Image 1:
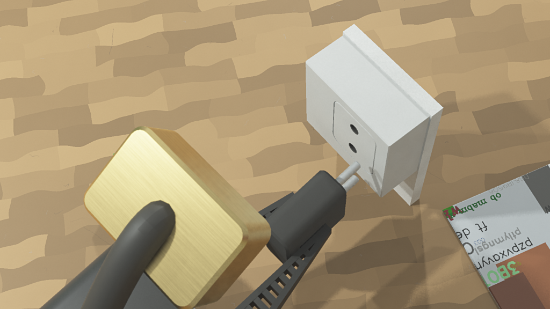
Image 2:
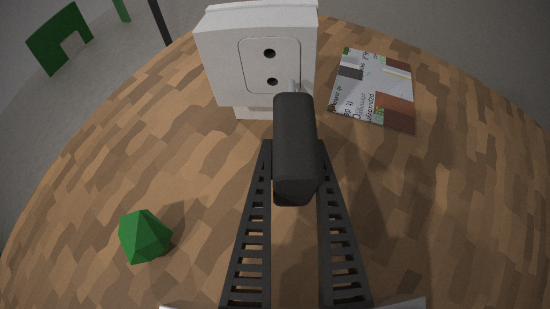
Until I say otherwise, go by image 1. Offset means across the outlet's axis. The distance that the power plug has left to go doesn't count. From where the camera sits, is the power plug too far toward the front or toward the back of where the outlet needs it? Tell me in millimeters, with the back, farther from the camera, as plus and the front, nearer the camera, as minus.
+9.1 mm

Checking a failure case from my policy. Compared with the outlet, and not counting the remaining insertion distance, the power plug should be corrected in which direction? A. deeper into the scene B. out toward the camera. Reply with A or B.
B

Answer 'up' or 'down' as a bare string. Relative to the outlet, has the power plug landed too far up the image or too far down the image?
down

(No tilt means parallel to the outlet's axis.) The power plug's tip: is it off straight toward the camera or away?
Toward, by 2°.

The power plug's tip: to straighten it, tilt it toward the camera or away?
Away, by 2°.

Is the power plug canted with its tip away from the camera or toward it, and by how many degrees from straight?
Tip toward the camera, 2°

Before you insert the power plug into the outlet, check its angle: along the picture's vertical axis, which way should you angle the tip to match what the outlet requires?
Down

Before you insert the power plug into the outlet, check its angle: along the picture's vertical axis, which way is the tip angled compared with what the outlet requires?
Up

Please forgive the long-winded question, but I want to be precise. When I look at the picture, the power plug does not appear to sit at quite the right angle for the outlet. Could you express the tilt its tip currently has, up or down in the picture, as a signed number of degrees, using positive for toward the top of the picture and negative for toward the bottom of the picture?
+6°
